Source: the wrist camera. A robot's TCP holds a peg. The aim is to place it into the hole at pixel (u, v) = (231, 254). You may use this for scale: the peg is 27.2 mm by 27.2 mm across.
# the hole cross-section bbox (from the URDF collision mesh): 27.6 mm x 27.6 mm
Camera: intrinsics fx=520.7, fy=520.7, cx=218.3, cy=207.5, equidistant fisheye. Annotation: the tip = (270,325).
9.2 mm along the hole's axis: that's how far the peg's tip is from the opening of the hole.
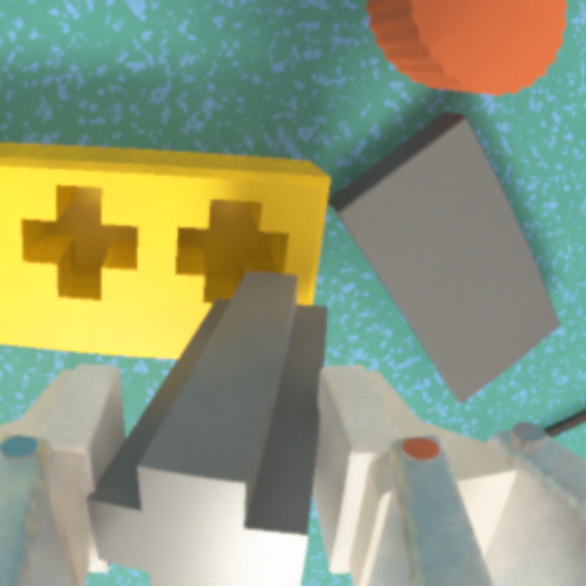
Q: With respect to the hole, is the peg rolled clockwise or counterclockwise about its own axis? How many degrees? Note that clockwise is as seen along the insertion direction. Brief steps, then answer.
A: Across its tip, its midline runs from (216,320) to (326,329)
Matched to the hole, that would run from (216,317) to (325,333)
So it's rolled about 5° counterclockwise
Answer: Counterclockwise, 5°

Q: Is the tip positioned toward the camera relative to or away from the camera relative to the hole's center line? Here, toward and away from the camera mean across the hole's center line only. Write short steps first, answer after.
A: Tip at (270,325), hole at (231,254)
Gap along the axis ≈ 9.2 mm
Pushed straight in, it lands at (265,309)
Its miss has a component of 61.9 px away from the camera
Scale that way ≈ 3.58 px/mm
Offset = 61.9 / 3.58 = 17.3 mm
Answer: Away

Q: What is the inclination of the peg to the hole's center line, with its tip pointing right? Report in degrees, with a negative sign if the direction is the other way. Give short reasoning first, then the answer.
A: Tip at (270,325)
50 mm back along its center line: (230,449)
If it were straight, that would be at (313,465)
The difference has a component of 75.4 px left
At about 6.24 px/mm, that's 75.4 / 6.24 = 12.1 mm
Its rear end leans asin(12.1 / 50) = 14° that way, so its tip points right
Answer: 14

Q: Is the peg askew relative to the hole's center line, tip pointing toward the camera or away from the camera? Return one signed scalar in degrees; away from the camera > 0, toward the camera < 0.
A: 8

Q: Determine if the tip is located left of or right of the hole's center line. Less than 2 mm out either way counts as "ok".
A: Right

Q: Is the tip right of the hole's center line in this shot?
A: Yes
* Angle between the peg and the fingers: 12°
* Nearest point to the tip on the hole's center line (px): (234,267)
